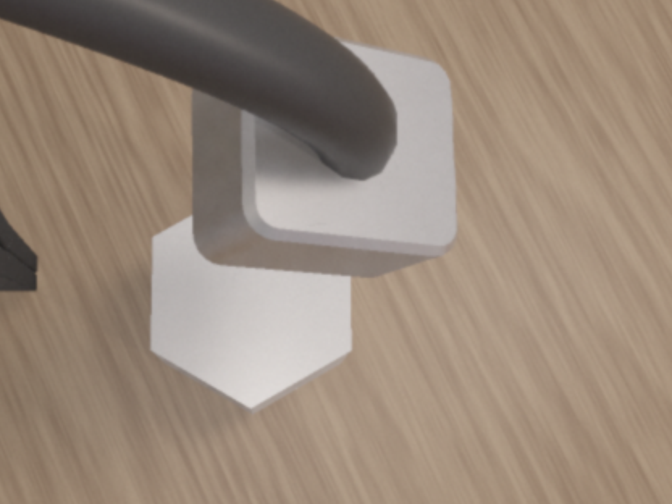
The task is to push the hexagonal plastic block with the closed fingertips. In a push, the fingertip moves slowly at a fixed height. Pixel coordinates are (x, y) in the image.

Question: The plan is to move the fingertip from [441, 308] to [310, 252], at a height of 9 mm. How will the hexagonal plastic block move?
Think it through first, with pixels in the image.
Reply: In the image, it goes mostly left.
The center of mass is at [252, 304].
The push's line passes above the center of mass.
Pushing left, above the center of mass, turns it counterclockwise.
Answer: It slides, and turns counterclockwise by about 20° (seen from above).
